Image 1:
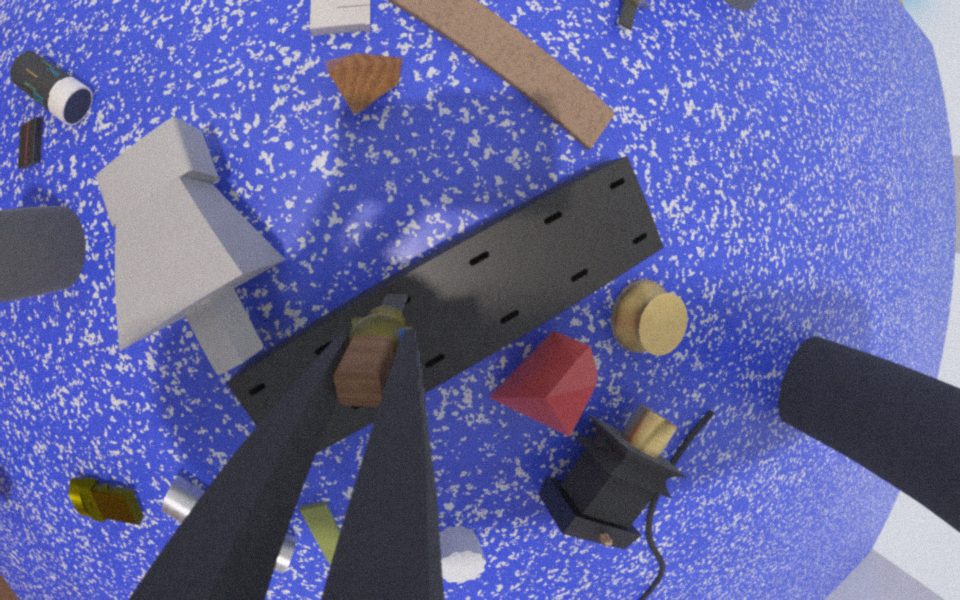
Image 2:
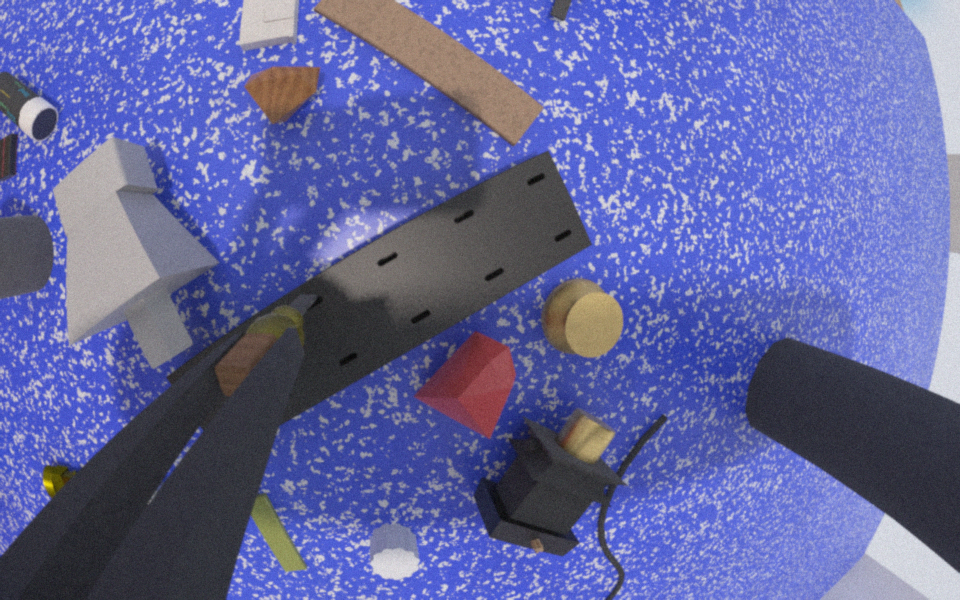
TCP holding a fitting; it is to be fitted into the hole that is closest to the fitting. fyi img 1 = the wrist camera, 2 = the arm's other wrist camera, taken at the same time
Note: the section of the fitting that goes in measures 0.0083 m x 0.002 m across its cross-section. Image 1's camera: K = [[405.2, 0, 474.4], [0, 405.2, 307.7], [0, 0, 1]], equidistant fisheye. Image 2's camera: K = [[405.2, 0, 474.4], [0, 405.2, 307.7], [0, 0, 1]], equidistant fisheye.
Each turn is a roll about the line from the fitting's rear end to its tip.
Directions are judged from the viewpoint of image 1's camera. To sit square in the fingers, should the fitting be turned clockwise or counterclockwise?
counterclockwise
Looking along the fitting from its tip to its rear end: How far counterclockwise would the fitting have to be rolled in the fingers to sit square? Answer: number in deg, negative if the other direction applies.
-6
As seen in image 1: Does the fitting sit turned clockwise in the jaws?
yes
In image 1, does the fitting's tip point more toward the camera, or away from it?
away
